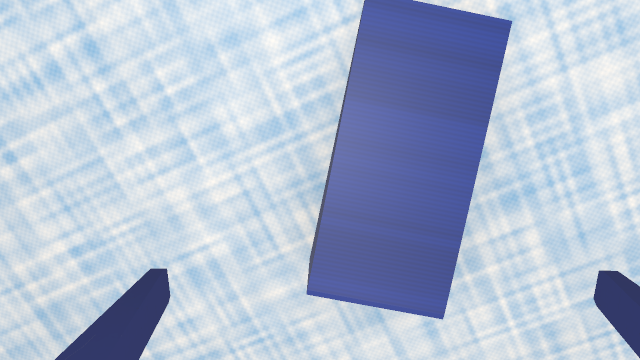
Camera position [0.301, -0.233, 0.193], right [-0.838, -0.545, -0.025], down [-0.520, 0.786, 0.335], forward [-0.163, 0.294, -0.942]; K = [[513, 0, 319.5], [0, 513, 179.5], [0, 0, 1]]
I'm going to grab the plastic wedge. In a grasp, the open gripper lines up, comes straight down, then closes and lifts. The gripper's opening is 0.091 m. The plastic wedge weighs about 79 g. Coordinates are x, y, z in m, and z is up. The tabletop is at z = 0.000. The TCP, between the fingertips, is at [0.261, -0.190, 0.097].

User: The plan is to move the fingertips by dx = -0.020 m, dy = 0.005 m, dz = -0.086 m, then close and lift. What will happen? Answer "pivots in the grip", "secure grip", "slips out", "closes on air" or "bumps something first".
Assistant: secure grip

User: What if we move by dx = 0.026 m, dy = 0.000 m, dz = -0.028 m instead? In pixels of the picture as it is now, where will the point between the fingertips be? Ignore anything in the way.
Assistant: [289, 177]
